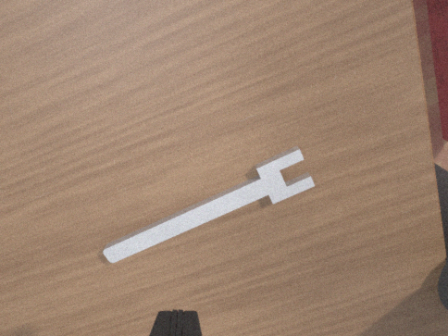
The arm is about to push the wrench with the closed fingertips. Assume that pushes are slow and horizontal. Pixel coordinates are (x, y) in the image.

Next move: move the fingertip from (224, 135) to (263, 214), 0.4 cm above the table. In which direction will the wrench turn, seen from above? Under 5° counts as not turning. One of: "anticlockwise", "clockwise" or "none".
clockwise
